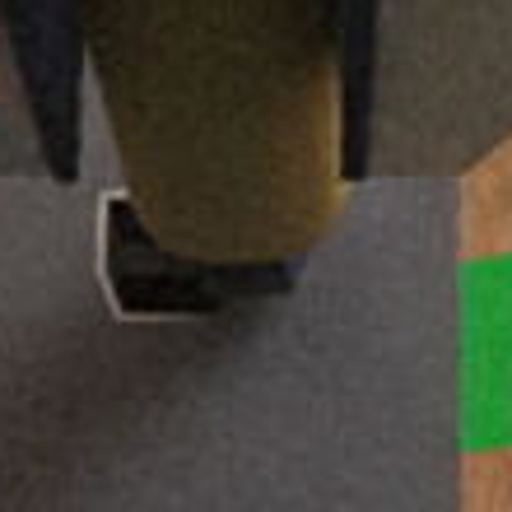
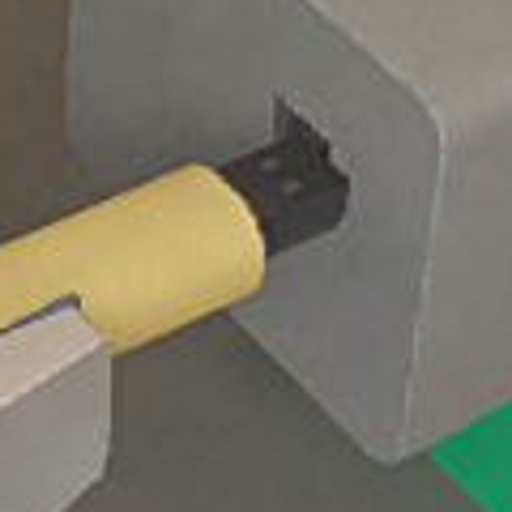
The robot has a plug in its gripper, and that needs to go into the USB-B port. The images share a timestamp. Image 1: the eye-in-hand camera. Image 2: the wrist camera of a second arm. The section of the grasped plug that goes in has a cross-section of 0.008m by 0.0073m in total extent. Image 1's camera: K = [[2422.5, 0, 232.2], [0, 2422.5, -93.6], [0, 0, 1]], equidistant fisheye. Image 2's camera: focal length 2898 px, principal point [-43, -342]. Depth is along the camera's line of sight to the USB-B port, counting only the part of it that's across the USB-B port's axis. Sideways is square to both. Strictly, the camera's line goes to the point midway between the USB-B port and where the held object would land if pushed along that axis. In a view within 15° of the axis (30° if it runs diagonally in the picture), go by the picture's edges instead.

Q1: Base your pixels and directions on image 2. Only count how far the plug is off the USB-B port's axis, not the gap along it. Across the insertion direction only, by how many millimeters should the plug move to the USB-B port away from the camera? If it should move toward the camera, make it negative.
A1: +4 mm
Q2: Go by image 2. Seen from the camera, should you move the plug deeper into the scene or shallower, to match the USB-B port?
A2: Deeper
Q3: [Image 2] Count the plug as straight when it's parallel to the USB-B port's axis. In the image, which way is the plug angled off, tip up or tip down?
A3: Tip down
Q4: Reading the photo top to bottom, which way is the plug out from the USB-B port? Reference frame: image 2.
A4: Toward the bottom
